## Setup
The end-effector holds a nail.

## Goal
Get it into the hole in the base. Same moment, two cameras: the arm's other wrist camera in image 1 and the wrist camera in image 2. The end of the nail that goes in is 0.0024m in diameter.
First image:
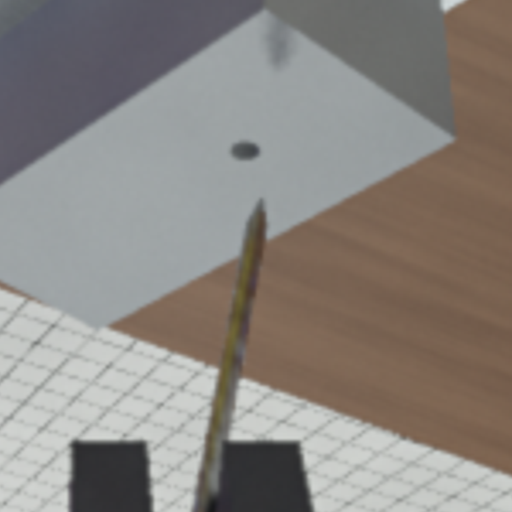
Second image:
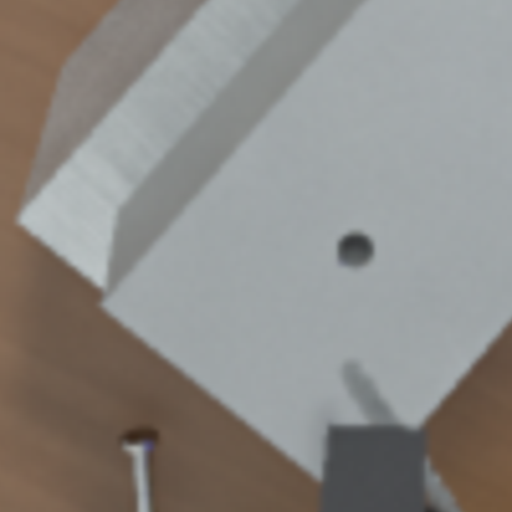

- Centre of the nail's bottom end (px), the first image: (261, 198)
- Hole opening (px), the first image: (245, 151)
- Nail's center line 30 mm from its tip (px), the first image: (213, 456)
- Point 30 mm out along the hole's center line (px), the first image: (242, 380)
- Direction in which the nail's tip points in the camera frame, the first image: [0.24, -0.79, 0.56]
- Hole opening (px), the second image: (355, 250)
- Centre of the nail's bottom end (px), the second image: (344, 361)
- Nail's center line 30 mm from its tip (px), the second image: (421, 479)
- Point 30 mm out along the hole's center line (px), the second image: (374, 376)
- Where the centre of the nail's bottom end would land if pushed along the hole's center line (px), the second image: (339, 316)
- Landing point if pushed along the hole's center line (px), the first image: (262, 118)

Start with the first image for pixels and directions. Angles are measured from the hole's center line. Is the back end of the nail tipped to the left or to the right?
left

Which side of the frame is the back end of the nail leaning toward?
Left

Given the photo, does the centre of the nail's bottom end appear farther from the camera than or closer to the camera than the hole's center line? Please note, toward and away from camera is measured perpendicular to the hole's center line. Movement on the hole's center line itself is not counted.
Closer

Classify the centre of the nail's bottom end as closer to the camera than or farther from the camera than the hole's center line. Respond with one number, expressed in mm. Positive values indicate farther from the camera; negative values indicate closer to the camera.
-6.1

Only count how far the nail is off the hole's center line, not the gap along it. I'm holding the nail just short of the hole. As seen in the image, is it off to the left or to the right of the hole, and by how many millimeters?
To the right, 1.9 mm

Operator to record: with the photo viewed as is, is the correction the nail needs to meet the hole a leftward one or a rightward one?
Leftward

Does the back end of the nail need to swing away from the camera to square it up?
No

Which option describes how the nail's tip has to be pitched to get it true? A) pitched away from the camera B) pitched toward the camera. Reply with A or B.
A

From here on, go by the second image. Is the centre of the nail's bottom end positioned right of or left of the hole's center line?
Left

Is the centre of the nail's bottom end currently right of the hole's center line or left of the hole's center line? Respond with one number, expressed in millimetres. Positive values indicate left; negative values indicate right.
2.3
